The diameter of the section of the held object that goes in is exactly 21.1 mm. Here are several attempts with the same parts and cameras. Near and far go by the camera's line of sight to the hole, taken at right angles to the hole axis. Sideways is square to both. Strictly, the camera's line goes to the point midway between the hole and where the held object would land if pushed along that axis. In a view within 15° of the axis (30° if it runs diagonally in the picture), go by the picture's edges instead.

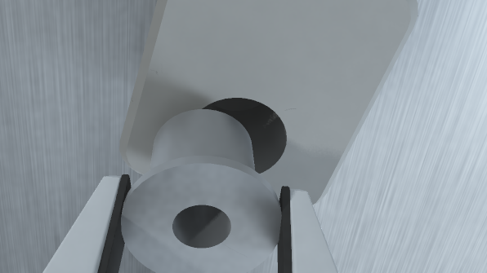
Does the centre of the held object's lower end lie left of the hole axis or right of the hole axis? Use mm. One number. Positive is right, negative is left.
-7.2
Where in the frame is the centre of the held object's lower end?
(202, 150)
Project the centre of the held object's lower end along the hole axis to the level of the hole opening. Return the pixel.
(203, 139)
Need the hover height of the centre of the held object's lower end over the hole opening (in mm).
3.9 mm

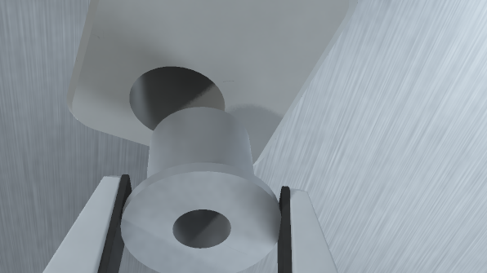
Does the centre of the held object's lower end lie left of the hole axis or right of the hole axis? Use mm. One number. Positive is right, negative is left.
+6.6
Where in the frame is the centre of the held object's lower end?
(200, 146)
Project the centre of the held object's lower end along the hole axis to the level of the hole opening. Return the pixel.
(205, 111)
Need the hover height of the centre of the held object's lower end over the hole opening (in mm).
10.5 mm

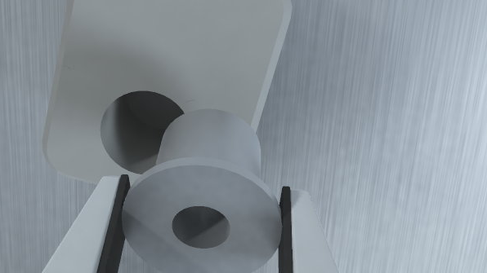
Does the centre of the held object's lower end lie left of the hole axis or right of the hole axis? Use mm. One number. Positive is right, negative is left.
+15.1
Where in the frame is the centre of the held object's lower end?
(210, 149)
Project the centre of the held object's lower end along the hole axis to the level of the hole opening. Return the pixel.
(214, 125)
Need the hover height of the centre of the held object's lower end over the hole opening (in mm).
12.4 mm

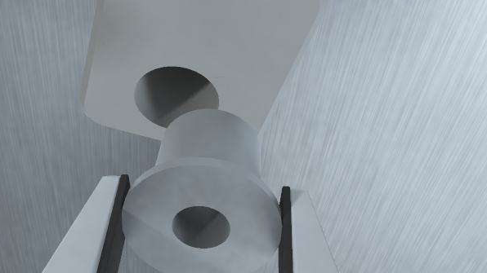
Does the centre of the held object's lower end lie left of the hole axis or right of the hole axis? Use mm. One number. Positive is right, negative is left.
+9.7
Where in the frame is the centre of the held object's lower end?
(210, 149)
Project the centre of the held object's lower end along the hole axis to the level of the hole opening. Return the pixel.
(218, 82)
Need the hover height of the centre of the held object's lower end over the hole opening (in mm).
22.2 mm

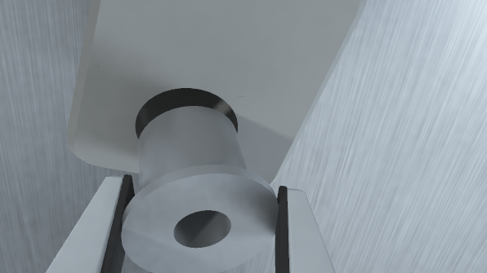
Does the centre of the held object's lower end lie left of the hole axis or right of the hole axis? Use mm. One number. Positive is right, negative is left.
+0.3
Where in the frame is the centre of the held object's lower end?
(187, 144)
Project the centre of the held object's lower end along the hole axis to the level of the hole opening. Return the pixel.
(188, 135)
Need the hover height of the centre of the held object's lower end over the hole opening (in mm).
2.8 mm

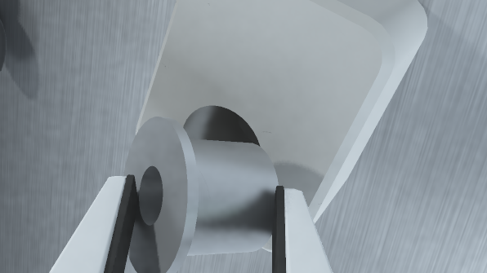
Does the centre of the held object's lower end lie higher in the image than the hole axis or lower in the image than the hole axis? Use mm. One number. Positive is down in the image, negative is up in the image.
+11.1
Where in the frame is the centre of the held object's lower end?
(247, 195)
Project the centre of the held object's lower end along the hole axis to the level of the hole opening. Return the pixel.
(272, 171)
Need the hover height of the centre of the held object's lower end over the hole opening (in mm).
11.7 mm

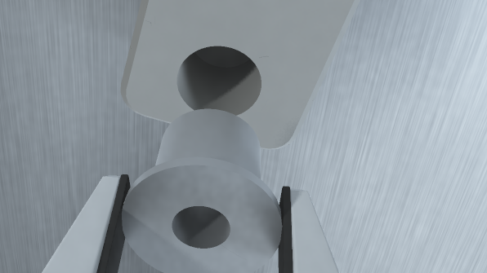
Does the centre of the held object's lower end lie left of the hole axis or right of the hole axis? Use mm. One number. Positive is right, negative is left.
0.0
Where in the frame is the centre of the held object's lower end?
(210, 149)
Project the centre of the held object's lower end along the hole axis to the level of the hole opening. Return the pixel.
(219, 83)
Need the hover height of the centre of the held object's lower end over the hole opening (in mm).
26.6 mm

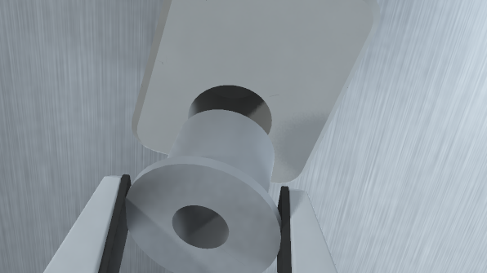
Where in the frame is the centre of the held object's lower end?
(224, 150)
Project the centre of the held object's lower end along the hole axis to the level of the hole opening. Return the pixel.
(230, 91)
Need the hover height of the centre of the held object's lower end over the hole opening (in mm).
23.4 mm
